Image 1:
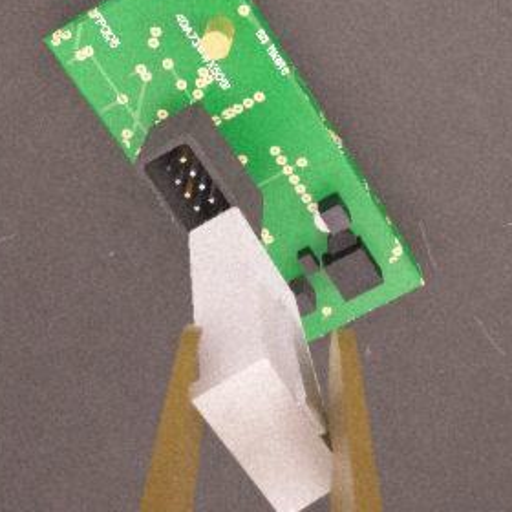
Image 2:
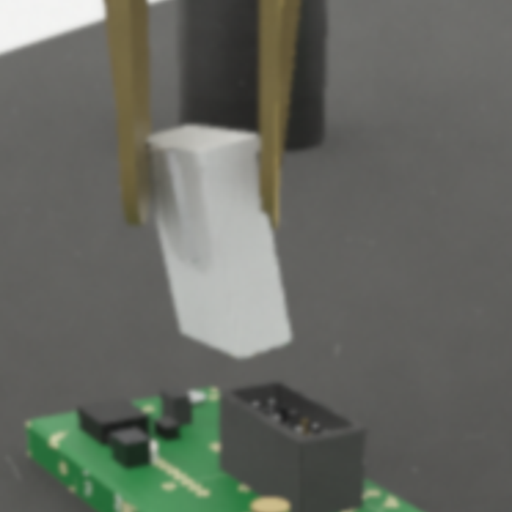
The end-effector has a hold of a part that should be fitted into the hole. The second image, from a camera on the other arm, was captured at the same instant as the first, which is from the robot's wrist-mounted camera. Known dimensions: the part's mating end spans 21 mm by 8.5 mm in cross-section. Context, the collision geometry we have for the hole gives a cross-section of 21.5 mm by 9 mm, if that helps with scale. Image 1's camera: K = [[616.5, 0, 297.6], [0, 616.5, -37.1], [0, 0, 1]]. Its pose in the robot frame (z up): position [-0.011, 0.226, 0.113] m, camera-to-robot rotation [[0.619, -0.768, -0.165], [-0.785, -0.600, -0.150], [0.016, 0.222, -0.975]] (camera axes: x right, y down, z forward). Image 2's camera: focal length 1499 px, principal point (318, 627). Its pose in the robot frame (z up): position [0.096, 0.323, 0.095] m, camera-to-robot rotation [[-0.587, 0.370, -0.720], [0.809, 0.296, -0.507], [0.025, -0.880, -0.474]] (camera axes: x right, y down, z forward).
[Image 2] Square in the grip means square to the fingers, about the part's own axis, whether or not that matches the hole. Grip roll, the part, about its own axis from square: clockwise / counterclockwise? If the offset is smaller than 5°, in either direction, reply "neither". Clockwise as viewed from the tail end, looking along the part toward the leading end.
counterclockwise
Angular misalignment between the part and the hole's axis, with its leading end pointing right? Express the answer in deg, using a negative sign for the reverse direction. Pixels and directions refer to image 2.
11
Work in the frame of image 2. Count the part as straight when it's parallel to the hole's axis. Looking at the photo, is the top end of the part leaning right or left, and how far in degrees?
Left, 11°
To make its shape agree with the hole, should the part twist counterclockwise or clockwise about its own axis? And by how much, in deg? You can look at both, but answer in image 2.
counterclockwise, 4°
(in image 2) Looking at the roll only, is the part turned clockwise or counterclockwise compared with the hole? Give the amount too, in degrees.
clockwise, 4°
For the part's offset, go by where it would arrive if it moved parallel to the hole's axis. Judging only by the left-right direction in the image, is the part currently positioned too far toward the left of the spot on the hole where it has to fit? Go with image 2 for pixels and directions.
Yes
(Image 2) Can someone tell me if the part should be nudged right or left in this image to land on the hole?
It should be nudged right.
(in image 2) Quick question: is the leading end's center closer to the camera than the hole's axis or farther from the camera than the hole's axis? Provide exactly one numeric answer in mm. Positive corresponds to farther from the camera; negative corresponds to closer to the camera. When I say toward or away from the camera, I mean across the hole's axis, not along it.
5.2
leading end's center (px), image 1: (243, 266)
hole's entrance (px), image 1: (198, 203)
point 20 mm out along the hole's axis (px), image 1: (177, 290)
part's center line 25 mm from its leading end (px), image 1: (269, 412)
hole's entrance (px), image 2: (290, 408)
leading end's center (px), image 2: (235, 337)
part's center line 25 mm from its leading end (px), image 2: (199, 164)
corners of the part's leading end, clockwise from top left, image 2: (180, 333), (230, 317), (293, 342), (240, 359)
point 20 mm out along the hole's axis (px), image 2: (293, 272)
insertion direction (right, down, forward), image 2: [-0.03, 0.88, 0.47]
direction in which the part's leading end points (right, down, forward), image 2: [0.17, 0.87, 0.46]
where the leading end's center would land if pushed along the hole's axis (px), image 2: (235, 395)
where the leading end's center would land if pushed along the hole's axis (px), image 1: (246, 230)
